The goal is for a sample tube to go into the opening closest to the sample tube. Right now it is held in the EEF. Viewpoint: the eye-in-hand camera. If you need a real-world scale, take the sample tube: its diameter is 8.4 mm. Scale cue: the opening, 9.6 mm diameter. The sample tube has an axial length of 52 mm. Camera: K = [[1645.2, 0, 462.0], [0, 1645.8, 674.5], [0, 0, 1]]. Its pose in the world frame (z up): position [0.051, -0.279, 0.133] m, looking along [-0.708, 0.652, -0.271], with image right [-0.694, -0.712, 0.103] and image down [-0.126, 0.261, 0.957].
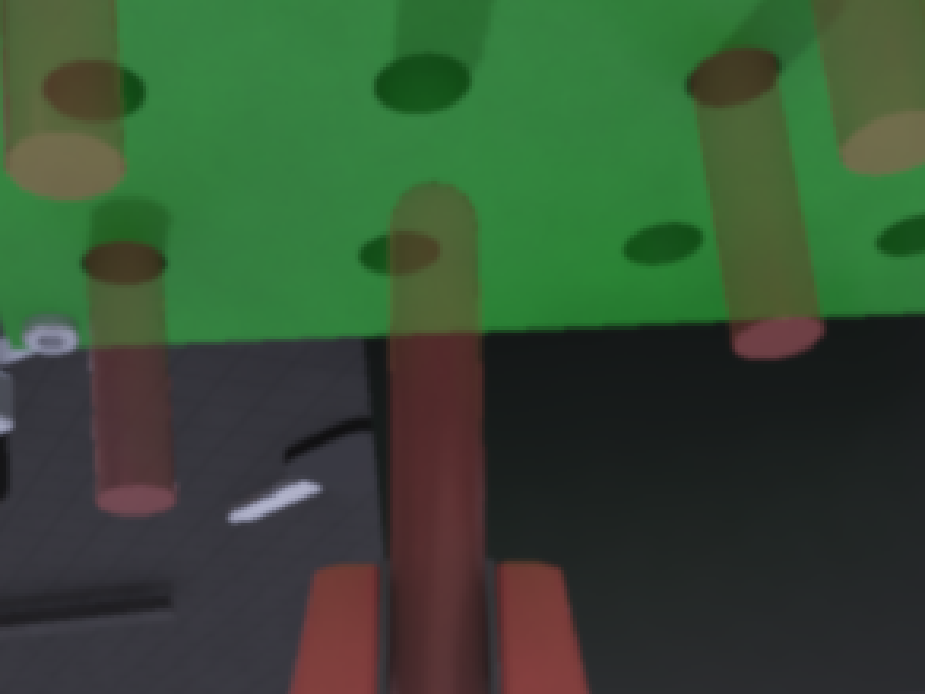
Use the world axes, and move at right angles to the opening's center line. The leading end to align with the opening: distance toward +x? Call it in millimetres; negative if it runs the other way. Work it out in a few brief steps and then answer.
Move to the right ≈ 0.0 mm, along [-0.67, -0.75, 0.00]
Move further from the camera ≈ -1.1 mm, along [-0.75, 0.67, 0.00]
x: 0.0 × -0.67 + -1.1 × -0.75 = 0.8 mm
Answer: 0.8
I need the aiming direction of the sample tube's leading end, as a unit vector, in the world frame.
[-0.07, -0.06, -1.00]
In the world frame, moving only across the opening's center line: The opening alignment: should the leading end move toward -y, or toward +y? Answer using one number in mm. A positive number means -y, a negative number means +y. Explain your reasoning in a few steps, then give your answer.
Move to the right ≈ 0.0 mm, along [-0.67, -0.75, 0.00]
Move further from the camera ≈ -1.1 mm, along [-0.75, 0.67, 0.00]
y: 0.0 × -0.75 + -1.1 × 0.67 = -0.7 mm
Answer: 0.7
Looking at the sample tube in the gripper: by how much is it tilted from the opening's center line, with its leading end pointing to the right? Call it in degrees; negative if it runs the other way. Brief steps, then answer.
Leading end at [433, 189]
30 mm back along its center line: [436, 478]
If it were straight, that would be at [466, 478]
The difference has a component of 29.1 px to the left
At about 11.02 px/mm, that's 29.1 / 11.02 = 2.6 mm
Its tail end leans asin(2.6 / 30) = 5° that way, so its leading end points to the right
Answer: 5
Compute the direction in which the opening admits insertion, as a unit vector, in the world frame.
[0.00, 0.00, -1.00]
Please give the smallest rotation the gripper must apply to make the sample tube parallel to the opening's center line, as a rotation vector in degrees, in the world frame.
[3, -4, 0]
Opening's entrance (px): [422, 84]
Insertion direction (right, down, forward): [-0.10, -0.96, 0.27]
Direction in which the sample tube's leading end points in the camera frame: [-0.01, -0.96, 0.28]
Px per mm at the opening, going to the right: 10.3
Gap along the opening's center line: 10.9 mm
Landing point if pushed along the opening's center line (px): [422, 91]
